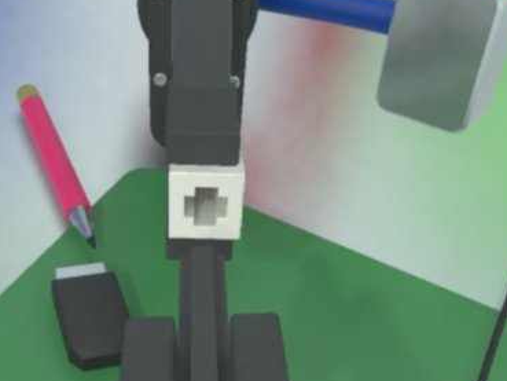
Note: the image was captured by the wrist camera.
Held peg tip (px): (202, 264)
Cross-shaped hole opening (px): (205, 207)
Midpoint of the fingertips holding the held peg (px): (204, 352)
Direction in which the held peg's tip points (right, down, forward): [-0.03, -0.65, 0.76]
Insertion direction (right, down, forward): [-0.03, -0.65, 0.76]
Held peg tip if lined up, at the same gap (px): (207, 269)
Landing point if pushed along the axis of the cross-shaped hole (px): (200, 202)
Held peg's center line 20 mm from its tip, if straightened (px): (203, 318)

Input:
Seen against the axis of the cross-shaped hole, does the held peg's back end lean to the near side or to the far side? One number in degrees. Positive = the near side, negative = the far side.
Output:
0

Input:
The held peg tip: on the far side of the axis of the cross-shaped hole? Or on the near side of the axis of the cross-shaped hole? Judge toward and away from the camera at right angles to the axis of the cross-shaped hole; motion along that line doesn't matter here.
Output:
Near side

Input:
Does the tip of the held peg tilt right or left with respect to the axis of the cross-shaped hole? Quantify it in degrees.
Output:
0°

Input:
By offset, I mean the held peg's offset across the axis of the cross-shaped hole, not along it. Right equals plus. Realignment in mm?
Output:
1.2 mm

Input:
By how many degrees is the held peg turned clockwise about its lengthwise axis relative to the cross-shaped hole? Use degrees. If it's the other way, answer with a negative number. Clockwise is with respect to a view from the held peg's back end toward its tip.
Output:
-4
